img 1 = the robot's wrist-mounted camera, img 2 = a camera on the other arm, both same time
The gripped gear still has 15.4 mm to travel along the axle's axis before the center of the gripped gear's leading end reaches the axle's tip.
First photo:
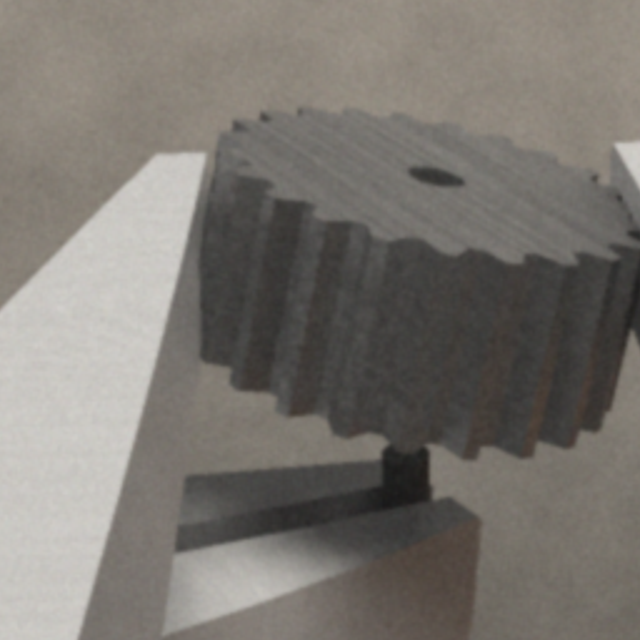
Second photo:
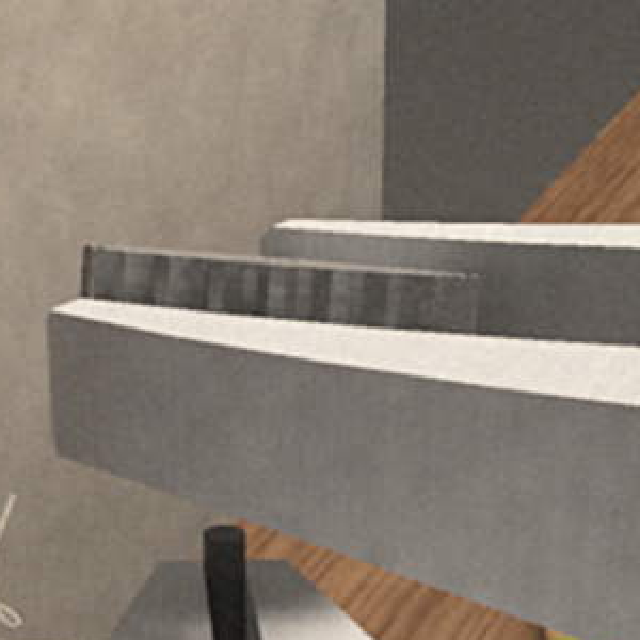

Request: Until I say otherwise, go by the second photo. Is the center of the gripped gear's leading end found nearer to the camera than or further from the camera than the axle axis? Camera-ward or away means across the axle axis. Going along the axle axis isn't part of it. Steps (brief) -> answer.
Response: The second photo: leading end at (264, 429), axle at (224, 533)
The first photo: leading end at (398, 352), axle at (405, 452)
Let g be the gap along the axis, d the offset away from the second photo's camera, and s the offset to the right in the second photo
s ≈ 5.0 mm
In the second photo it looks 12.7 mm out along the axis: 0.92 g + 0.39 d - 0.01 s = 12.7
In the first photo it looks -0.6 mm across the axis (right is positive): 0.86 d + 0.51 s = -0.6
Solving: g = 15.4 mm, d = -3.7 mm
Answer: Nearer
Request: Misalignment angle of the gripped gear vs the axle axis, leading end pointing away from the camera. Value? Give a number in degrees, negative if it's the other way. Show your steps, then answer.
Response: If it were straight, the gripped gear would be seen about 71° from end-on
It's seen about 82° from end-on
Its tail end leans 82 - 71 = 11° further from the camera, so its leading end points nearer to the camera
Answer: -11
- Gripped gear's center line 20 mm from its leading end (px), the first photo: (435, 181)
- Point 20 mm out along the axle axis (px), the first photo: (403, 291)
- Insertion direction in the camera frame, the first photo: [0.02, 0.97, 0.26]
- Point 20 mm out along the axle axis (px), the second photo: (223, 384)
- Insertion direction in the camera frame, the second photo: [0.02, 0.94, 0.34]
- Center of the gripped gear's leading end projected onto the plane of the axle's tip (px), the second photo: (263, 545)
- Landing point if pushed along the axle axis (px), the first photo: (400, 479)
